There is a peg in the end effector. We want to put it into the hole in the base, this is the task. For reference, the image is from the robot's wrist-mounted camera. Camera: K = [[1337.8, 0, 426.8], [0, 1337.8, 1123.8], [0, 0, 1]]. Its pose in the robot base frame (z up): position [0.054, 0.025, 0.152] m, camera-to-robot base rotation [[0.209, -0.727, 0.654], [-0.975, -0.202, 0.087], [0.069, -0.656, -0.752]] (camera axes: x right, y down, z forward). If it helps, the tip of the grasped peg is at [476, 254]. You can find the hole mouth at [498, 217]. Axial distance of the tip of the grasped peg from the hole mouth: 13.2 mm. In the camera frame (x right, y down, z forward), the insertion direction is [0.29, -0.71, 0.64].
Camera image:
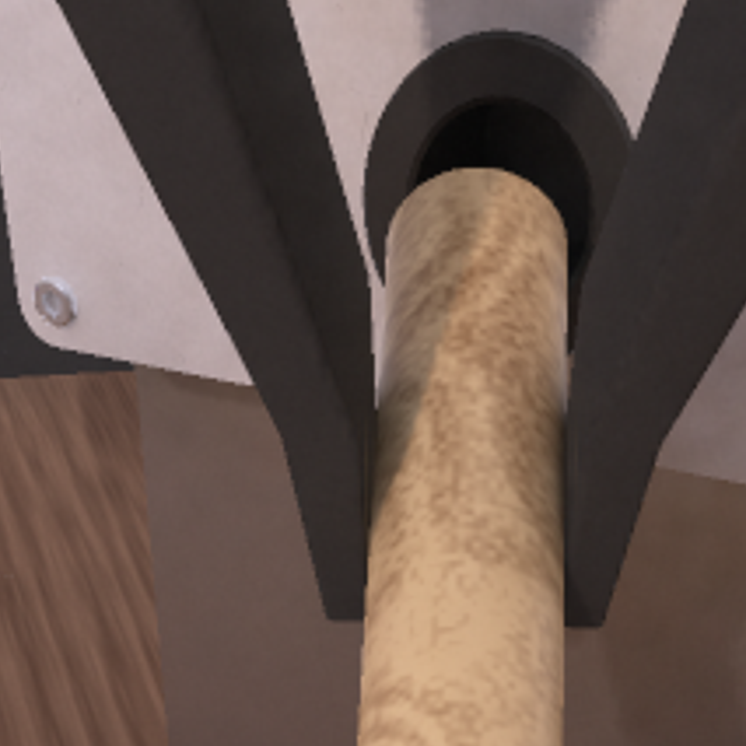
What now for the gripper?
Tilt the peg's tail end 13 degrees left and 26 degrees toward the top of the picture, pivoting on its tip. Move the peg 1.3 mm left. Then guide it straight in.
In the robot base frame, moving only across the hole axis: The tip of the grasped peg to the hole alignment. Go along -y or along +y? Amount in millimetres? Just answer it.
+y, 1.3 mm
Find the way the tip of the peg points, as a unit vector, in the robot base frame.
[0.89, 0.18, 0.42]
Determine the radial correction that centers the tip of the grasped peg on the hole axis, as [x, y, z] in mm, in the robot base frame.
[0.1, 1.3, 0.0]
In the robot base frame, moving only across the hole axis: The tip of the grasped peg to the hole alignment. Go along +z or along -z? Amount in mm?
0.0 mm
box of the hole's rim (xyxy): [411, 104, 588, 319]
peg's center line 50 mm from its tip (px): [462, 681]
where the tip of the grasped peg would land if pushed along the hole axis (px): [509, 219]
